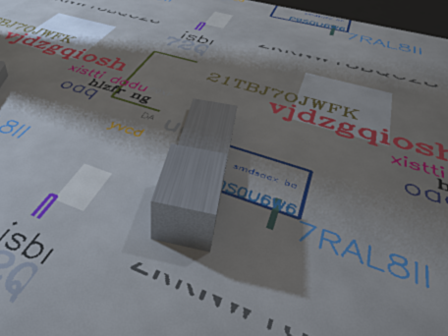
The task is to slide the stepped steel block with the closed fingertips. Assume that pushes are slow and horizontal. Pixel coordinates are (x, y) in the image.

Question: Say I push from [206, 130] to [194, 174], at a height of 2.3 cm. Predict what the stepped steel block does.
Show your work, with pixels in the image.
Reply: In the image, it goes mostly down.
The center of mass is at [196, 173]. Projected to the push's height, it's at [197, 163].
The push's line passes through the center of mass.
Pushing down, through the center of mass, slides it with almost no turn.
Answer: It slides along with almost no turn.
